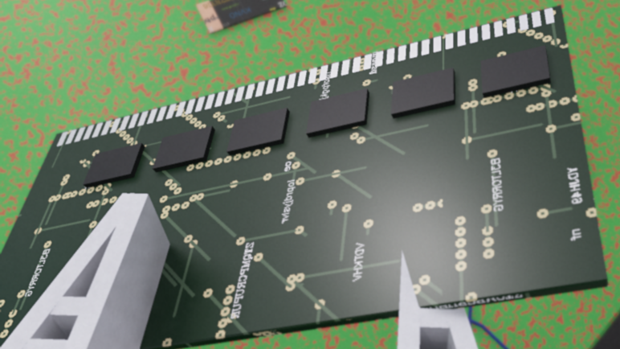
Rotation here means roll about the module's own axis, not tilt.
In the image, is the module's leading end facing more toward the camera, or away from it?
away
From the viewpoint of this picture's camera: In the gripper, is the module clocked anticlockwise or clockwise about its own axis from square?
anticlockwise
